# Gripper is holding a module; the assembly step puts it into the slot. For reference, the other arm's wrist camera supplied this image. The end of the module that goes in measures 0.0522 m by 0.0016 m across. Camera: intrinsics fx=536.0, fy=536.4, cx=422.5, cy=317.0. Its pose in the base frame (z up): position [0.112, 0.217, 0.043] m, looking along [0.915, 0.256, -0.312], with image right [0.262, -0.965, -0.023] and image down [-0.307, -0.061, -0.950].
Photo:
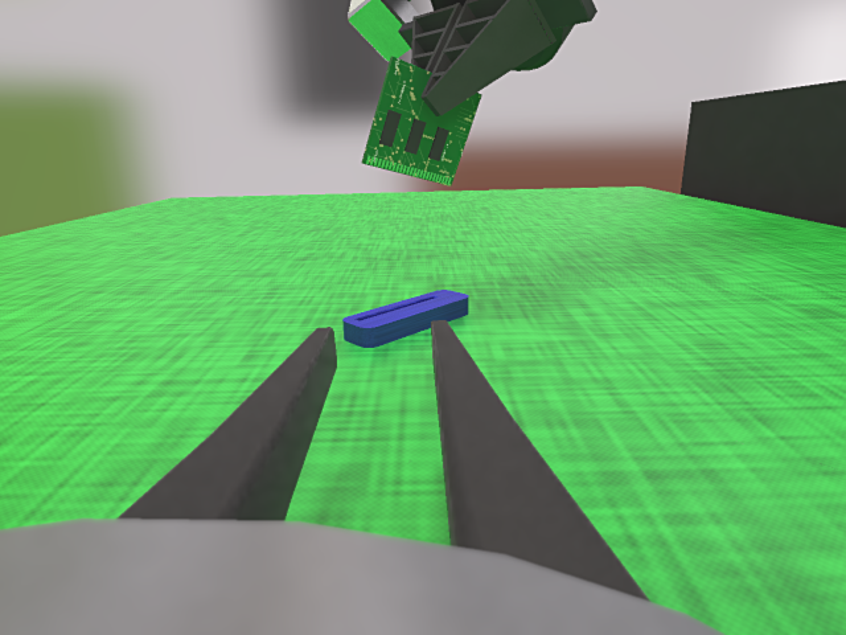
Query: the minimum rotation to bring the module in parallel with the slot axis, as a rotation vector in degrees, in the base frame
[-19, -3, 0]
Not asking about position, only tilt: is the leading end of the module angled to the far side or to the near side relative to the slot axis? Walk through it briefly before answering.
If it were straight, the module would be seen about 87° from end-on
It's seen about 84° from end-on
Its tail end leans 87 - 84 = 3° to the near side, so its leading end points to the far side
Answer: far side
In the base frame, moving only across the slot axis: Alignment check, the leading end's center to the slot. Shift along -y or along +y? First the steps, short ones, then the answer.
Move right ≈ -7.2 mm, along [0.30, -0.95, 0.00]
Move to the far side ≈ 7.6 mm, along [0.95, 0.30, 0.00]
y: -7.2 × -0.95 + 7.6 × 0.3 = 9.1 mm
Answer: +y
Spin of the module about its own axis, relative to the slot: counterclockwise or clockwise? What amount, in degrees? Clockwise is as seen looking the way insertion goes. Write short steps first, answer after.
Across its leading end, its midline runs from (363, 163) to (449, 185)
Matched to the slot, that would run from (367, 165) to (444, 183)
So it's rolled about 8° clockwise
Answer: 8° clockwise
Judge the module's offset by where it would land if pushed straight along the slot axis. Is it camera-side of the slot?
Yes.
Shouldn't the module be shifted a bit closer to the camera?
No
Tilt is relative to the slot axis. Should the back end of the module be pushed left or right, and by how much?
Left, 19°
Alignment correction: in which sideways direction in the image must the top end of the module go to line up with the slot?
Left
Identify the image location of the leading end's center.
(409, 175)
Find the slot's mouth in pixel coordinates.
(399, 307)
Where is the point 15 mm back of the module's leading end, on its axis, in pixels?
(419, 143)
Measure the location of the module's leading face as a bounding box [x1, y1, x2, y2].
[362, 163, 450, 186]
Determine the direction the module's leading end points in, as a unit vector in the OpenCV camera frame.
[-0.31, 0.89, 0.33]
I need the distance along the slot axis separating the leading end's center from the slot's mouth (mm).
66.0
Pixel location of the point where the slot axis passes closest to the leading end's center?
(393, 174)
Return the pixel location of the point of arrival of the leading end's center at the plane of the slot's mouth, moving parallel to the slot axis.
(413, 311)
